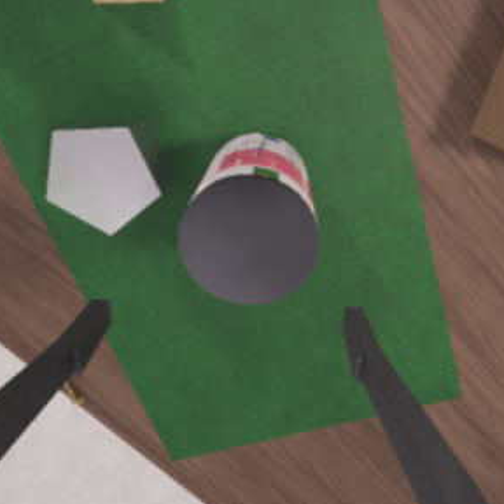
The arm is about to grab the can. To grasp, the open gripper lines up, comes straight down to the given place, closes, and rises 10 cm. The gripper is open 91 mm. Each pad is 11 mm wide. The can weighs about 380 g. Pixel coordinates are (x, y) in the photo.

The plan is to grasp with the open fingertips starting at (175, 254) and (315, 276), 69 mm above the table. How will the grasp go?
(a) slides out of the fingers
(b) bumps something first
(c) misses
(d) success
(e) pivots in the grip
a
